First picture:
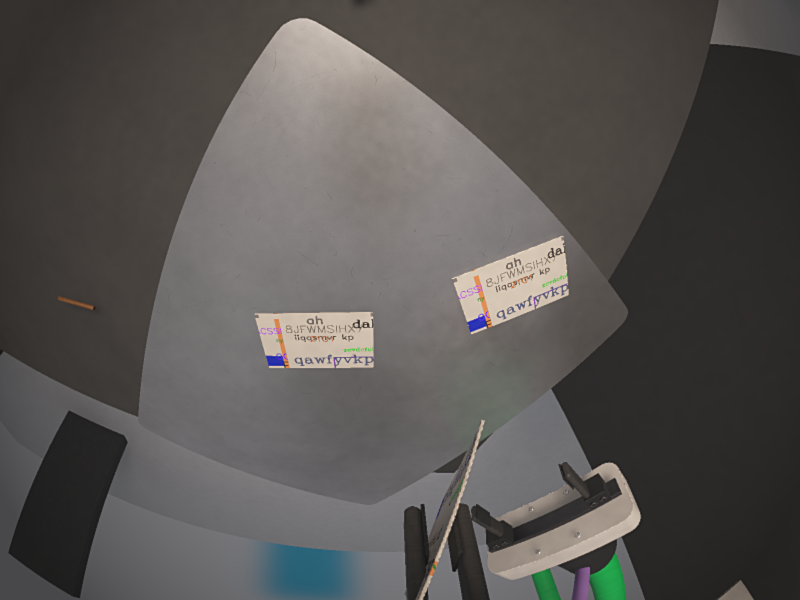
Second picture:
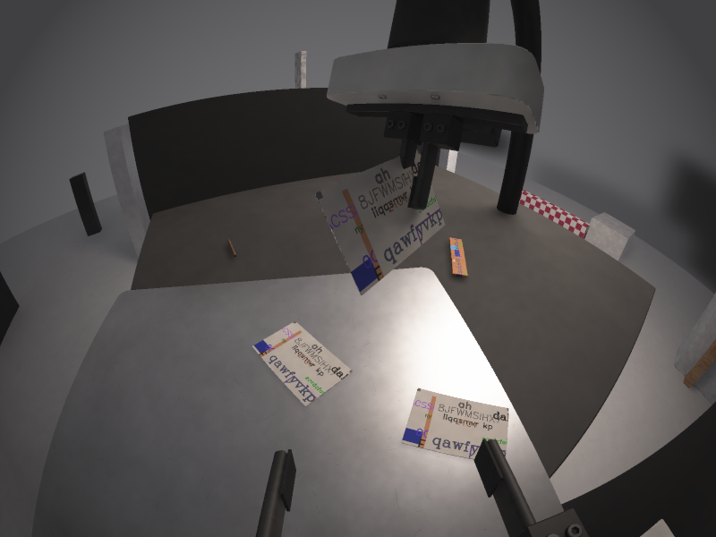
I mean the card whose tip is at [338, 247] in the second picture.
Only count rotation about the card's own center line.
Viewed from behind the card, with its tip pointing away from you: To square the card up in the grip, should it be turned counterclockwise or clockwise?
Counterclockwise
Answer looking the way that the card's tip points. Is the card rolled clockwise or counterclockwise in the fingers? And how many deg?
23° clockwise
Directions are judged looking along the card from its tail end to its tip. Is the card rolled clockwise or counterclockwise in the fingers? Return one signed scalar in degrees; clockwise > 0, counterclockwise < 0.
23
